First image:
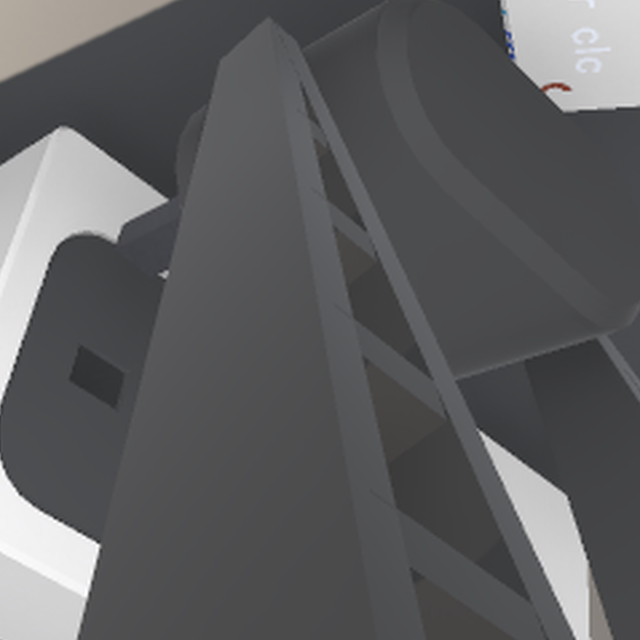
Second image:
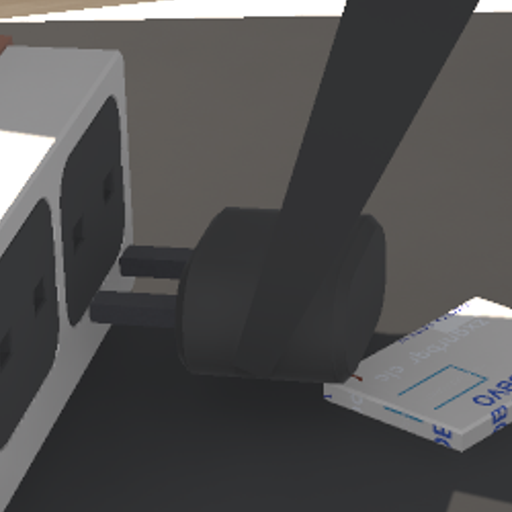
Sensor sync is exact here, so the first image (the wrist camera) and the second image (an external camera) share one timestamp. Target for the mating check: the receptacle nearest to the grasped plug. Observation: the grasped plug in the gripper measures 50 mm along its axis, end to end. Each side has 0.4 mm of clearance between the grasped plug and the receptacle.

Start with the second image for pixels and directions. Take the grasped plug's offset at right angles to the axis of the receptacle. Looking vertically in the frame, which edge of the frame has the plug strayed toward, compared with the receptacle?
The bottom edge

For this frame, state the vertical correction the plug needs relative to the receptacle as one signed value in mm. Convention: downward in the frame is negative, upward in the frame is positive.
+13.9 mm

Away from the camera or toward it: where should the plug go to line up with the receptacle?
Toward it
